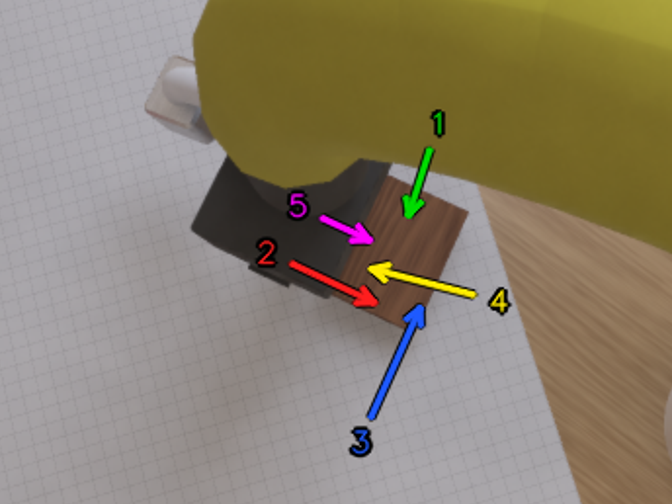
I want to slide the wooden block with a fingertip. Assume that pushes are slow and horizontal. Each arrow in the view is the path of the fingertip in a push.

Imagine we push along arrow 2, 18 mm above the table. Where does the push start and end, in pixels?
From (292, 263) to (373, 302)

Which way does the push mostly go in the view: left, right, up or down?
right

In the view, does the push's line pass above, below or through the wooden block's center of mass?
Below it

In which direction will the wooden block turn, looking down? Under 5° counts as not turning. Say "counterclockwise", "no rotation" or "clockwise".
counterclockwise
